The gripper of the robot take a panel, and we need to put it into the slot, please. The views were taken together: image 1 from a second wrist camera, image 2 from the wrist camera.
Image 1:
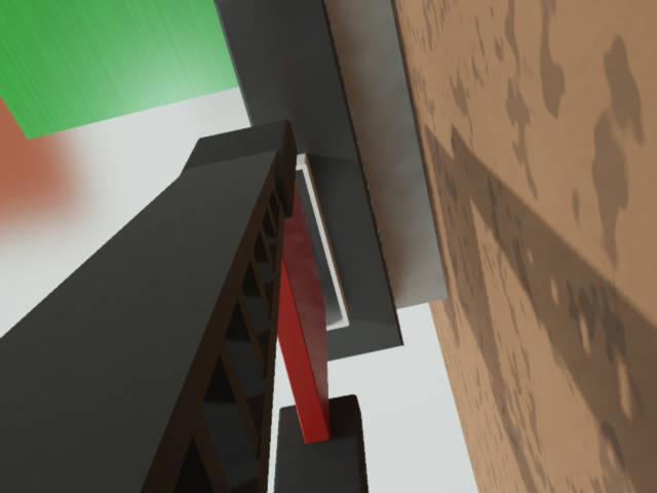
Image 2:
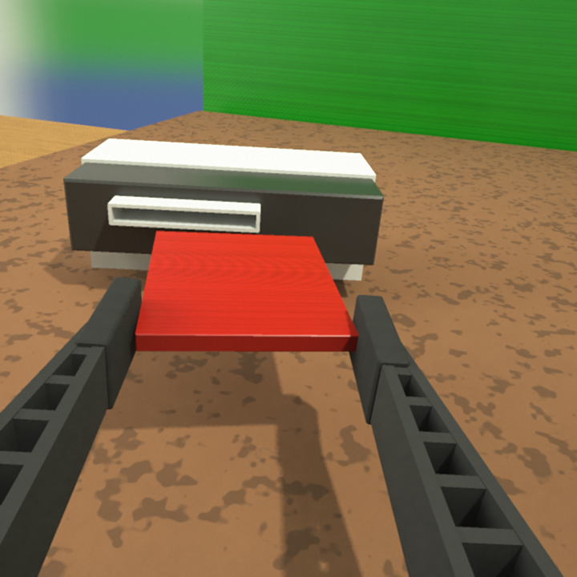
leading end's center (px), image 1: (295, 219)
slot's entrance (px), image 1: (315, 252)
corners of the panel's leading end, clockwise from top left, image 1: (262, 124), (281, 120), (325, 306), (308, 310)
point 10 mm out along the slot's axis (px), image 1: (315, 268)
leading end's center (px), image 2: (235, 240)
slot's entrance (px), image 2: (184, 218)
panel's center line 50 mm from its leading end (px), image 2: (247, 323)
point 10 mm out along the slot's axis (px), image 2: (180, 228)
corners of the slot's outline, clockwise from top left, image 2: (111, 207), (256, 214), (255, 229), (112, 221)
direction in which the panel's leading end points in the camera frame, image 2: [-0.13, -0.46, 0.88]
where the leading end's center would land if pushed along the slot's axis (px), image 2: (239, 220)
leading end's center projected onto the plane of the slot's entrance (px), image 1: (297, 191)
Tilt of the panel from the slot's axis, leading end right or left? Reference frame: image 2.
left
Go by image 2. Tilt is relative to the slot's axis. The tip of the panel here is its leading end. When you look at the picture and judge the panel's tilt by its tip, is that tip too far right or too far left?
The tip is too far left.
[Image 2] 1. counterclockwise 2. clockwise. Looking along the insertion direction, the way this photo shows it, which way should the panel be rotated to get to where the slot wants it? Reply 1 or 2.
1
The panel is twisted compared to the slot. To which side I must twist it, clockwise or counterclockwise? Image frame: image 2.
Counterclockwise
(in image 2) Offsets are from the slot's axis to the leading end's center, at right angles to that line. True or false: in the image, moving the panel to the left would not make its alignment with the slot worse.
True
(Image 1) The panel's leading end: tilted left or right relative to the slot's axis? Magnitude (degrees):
0°
